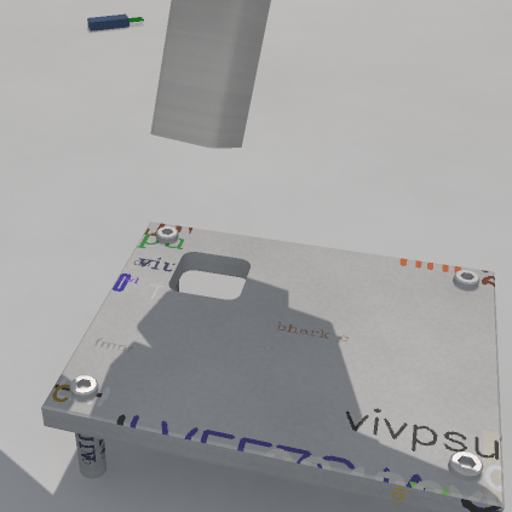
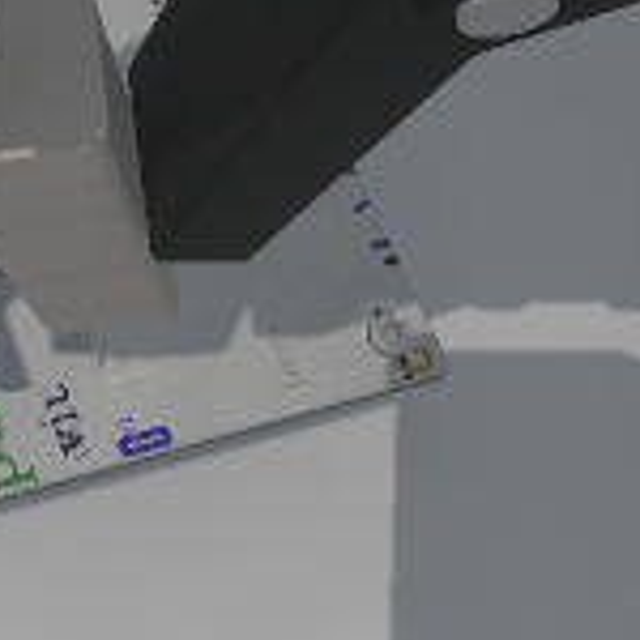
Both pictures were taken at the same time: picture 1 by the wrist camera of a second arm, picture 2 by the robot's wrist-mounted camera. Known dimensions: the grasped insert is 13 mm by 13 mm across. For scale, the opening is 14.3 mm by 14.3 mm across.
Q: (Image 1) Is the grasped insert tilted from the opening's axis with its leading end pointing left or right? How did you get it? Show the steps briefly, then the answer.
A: Leading end at [196, 140]
20 mm back along its center line: [218, 16]
If it were straight, that would be at [199, 20]
The difference has a component of 19.6 px right
At about 6.24 px/mm, that's 19.6 / 6.24 = 3.1 mm
Its top leans asin(3.1 / 20) = 9° that way, so its leading end points left
Answer: left
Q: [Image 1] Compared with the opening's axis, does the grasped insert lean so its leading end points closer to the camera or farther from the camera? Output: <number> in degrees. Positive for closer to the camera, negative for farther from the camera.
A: 20
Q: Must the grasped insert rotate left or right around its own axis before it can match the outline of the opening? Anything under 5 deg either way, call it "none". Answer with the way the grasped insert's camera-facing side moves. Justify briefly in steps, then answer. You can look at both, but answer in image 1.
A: Across its leading end, its midline runs from [165, 133] to [229, 148]
Matched to the opening, that would run from [161, 133] to [232, 147]
So it's rolled about 15° left
Answer: right
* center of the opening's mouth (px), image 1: [210, 274]
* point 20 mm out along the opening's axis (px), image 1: [213, 183]
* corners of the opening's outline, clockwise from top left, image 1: [185, 250], [253, 260], [237, 301], [165, 289]
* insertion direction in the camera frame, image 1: [0.02, 0.75, 0.66]
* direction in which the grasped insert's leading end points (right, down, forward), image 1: [-0.16, 0.91, 0.37]
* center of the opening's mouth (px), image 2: [31, 321]
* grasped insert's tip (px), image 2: [102, 262]
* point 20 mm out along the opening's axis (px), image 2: [70, 260]
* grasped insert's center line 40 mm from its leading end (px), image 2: [21, 102]
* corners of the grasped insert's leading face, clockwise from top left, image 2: [28, 207], [164, 189], [182, 321], [40, 336]
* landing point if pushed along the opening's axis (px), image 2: [43, 347]
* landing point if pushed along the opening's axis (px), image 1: [194, 272]
